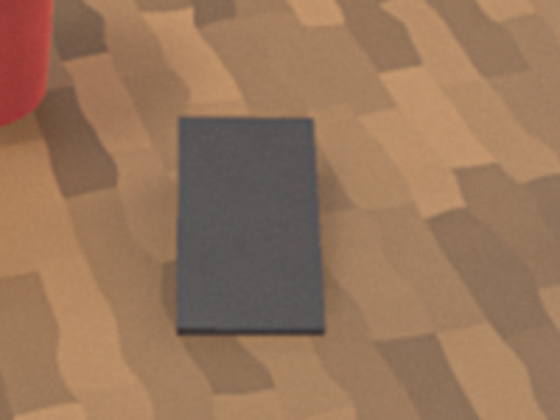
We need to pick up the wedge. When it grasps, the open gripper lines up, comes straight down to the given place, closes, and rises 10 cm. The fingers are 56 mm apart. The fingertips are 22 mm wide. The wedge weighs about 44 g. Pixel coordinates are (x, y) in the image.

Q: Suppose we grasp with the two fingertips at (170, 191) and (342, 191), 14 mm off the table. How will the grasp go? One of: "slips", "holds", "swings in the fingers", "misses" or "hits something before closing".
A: holds
